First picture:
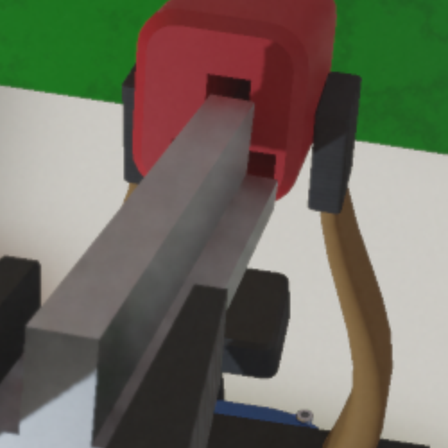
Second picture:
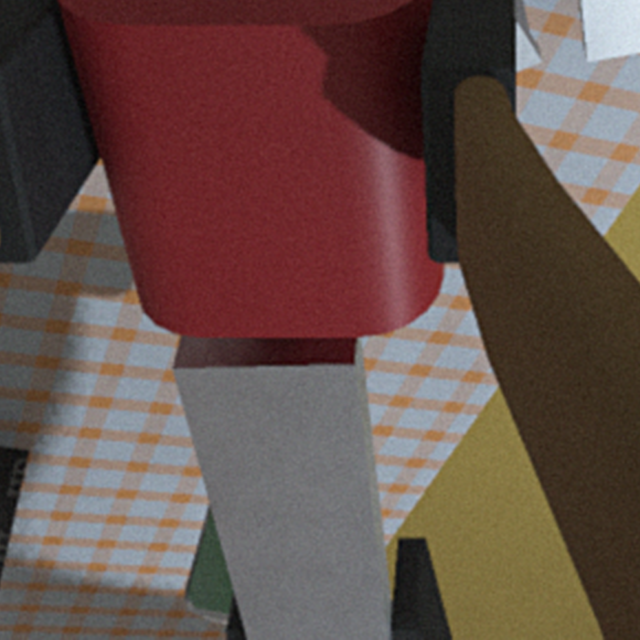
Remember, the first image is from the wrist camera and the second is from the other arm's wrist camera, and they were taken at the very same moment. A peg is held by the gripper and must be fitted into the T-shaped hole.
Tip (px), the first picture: x=226, y=149
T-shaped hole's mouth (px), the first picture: x=225, y=127
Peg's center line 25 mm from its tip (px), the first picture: x=194, y=199
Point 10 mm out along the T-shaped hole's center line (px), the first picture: x=213, y=146
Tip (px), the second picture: x=276, y=293
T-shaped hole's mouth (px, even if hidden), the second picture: x=289, y=237
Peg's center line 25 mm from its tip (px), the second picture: x=298, y=418
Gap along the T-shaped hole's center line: 8.4 mm
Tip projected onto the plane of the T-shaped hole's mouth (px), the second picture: x=268, y=243
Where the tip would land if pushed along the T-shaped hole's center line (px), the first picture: x=236, y=133

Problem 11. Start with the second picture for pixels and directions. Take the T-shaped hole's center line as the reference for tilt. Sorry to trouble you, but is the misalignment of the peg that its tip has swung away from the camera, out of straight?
No

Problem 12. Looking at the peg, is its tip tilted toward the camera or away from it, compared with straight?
toward

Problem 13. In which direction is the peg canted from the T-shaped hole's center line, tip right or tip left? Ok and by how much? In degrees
0°

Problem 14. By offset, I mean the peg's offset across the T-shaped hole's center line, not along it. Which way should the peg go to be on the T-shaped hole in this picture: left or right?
right

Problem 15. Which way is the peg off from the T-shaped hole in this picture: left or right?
left

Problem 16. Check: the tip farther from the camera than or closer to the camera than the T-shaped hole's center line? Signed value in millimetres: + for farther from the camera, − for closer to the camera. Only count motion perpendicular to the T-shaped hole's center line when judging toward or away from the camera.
-0.3

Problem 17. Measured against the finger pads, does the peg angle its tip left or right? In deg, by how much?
0°

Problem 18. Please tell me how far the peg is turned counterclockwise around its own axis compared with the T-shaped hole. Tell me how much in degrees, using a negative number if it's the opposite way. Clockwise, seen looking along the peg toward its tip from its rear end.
-2

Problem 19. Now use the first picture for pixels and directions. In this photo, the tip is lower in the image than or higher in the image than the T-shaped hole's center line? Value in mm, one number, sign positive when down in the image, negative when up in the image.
1.3
